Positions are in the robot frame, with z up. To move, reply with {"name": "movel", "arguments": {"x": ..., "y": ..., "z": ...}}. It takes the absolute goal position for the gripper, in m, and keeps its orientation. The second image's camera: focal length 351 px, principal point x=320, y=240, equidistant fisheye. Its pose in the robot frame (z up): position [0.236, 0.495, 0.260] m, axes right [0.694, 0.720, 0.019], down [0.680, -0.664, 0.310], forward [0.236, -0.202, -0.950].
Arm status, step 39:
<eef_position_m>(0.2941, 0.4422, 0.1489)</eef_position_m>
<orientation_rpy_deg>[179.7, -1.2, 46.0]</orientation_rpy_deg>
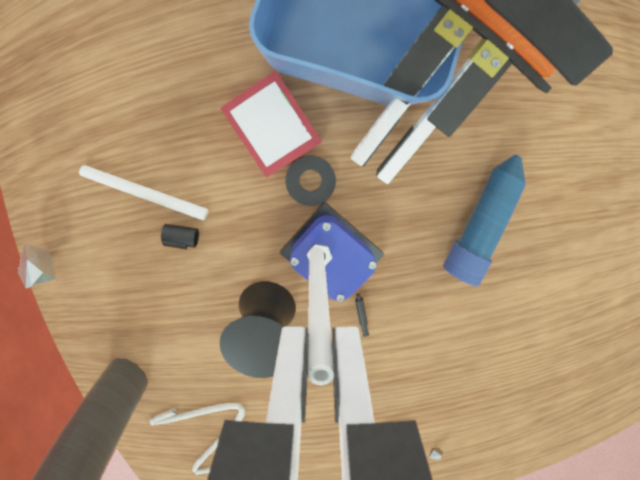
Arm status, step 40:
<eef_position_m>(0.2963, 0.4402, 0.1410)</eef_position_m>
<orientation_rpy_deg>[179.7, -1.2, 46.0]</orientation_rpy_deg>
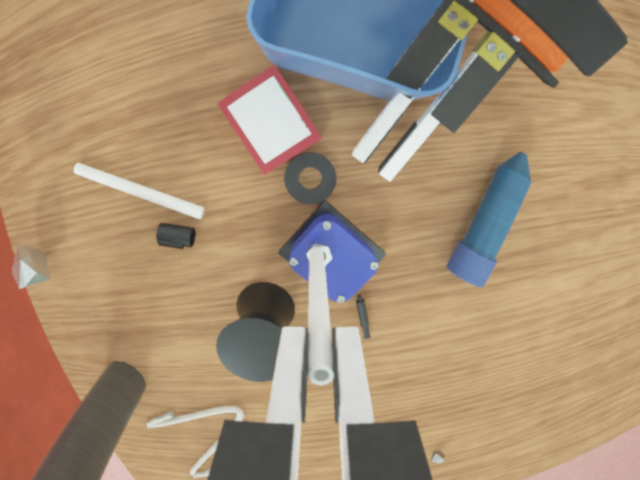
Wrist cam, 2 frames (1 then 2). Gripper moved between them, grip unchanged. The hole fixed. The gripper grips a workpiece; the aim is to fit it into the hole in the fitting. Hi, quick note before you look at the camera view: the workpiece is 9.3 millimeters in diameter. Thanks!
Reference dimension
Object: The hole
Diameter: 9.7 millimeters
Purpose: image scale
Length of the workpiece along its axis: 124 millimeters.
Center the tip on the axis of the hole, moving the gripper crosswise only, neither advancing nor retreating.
{"name": "movel", "arguments": {"x": 0.3014, "y": 0.4381, "z": 0.1410}}
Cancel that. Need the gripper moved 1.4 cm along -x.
{"name": "movel", "arguments": {"x": 0.2823, "y": 0.4402, "z": 0.1410}}
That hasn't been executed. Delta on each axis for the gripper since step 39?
(0.0022, -0.0020, -0.0079)
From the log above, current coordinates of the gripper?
(0.2963, 0.4402, 0.1410)
